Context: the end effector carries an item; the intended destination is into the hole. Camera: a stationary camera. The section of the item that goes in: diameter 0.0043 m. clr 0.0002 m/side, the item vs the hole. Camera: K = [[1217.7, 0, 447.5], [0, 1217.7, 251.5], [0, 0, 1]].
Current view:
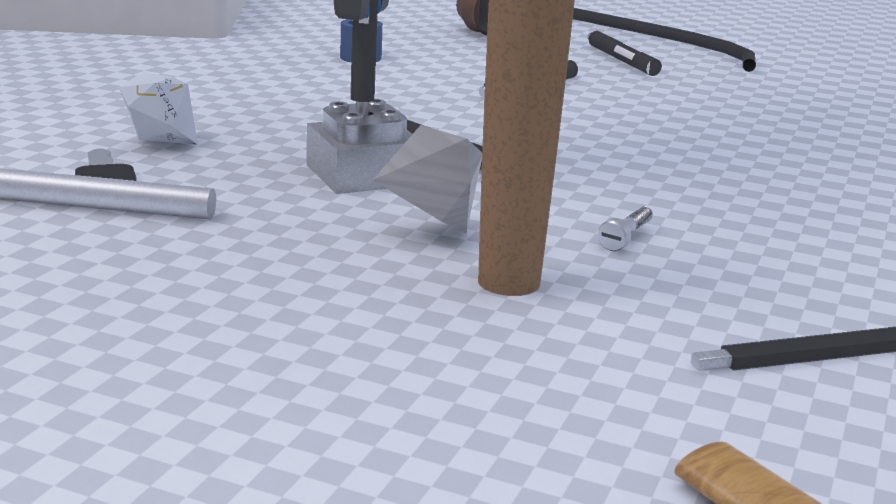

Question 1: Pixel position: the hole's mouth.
[366, 113]
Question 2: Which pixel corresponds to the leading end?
[361, 114]
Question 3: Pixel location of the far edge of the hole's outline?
[366, 111]
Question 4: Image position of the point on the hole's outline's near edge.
[366, 115]
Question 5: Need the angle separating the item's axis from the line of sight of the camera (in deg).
76°
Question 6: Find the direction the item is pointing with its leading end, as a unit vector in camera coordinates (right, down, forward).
[-0.06, 0.94, 0.35]
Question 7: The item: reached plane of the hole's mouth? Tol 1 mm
yes
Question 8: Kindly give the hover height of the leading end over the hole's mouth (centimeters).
0.02 cm
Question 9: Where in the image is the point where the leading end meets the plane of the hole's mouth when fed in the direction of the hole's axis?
[361, 114]
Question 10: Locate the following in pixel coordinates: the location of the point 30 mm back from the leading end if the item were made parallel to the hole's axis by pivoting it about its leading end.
[364, 24]
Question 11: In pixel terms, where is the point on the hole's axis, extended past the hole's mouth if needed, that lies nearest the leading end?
[366, 112]
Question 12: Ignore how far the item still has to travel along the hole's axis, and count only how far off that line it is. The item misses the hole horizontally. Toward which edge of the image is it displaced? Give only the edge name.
left
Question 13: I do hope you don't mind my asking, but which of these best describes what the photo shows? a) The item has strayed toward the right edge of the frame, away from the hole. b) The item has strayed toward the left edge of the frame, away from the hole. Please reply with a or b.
b
